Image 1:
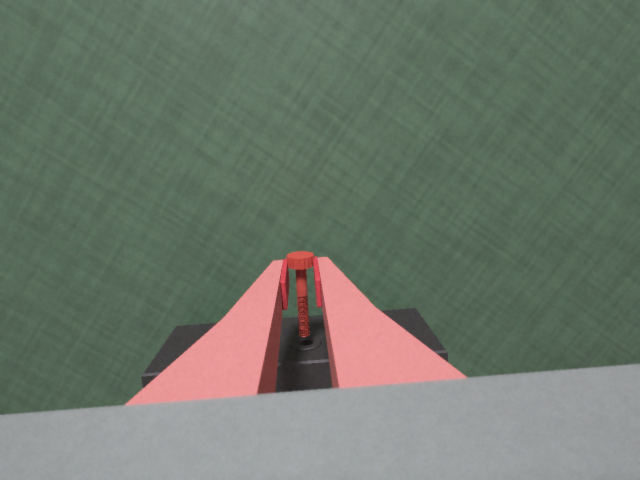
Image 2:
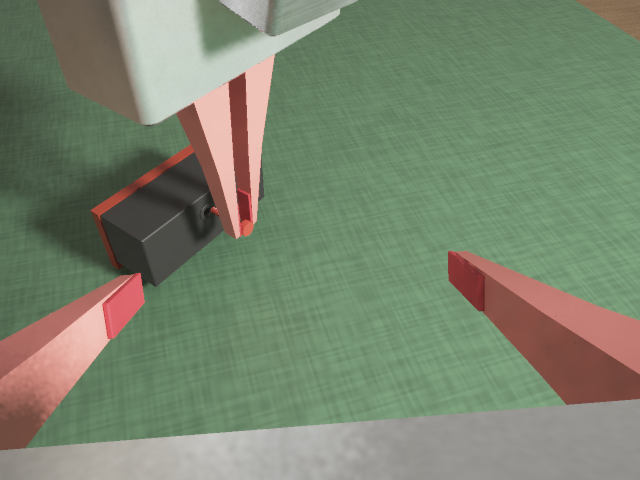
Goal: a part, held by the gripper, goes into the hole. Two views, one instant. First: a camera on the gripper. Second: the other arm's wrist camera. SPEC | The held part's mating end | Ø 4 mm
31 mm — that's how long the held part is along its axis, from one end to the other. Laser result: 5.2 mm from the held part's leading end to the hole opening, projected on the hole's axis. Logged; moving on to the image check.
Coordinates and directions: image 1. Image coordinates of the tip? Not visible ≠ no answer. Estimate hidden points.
(304,334)
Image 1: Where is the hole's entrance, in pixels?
(305,341)
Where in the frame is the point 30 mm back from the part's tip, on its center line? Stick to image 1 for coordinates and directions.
(300,256)
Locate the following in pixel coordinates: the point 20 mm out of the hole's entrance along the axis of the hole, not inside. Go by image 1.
(302,292)
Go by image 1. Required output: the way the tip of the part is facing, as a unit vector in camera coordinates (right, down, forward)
[0.04, 0.97, 0.25]
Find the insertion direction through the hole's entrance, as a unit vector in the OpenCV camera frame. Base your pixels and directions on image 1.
[0.06, 0.97, 0.22]
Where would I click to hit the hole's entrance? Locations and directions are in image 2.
(207,212)
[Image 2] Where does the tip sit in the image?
(212,209)
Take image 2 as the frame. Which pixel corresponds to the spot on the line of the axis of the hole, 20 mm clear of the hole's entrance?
(230,225)
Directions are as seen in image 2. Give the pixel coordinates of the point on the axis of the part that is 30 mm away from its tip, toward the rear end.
(247,228)
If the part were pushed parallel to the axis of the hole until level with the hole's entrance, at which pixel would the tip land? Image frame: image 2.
(206,206)
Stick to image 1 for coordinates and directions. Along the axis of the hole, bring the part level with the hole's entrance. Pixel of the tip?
(305,347)
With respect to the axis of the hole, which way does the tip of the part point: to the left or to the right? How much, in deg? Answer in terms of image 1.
Left, 1 degree
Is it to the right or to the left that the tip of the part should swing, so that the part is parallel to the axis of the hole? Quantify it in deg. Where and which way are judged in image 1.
Right, 1 degree
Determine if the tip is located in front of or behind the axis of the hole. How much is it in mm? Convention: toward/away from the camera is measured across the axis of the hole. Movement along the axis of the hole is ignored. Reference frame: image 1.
In front, 4.8 mm
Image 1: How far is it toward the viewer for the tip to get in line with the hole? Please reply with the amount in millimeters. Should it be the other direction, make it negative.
-4.8
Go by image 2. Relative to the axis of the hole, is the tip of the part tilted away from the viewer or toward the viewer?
Away
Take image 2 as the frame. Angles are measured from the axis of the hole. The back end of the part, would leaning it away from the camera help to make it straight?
Yes
